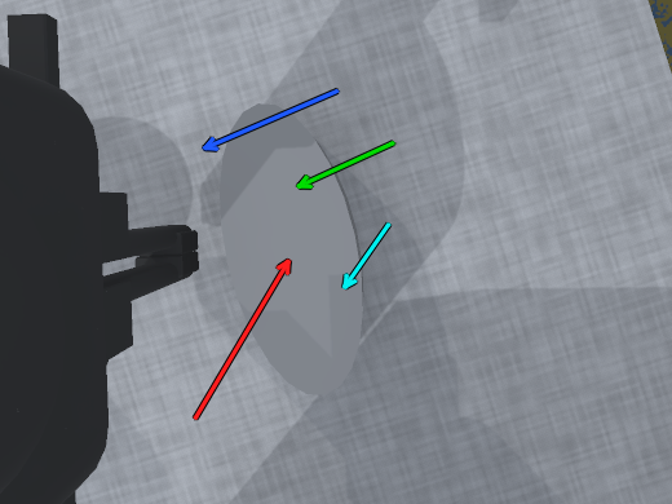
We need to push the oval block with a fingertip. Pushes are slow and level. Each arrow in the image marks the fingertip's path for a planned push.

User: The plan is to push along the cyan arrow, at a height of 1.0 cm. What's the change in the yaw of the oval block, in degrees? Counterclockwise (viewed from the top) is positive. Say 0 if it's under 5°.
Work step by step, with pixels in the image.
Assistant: The push goes from (388, 224) to (345, 286).
In the image, it goes mostly down.
The center of mass is at (297, 245).
The push's line passes right of the center of mass.
Pushing down, right of the center of mass, turns it clockwise.
Answer: -22
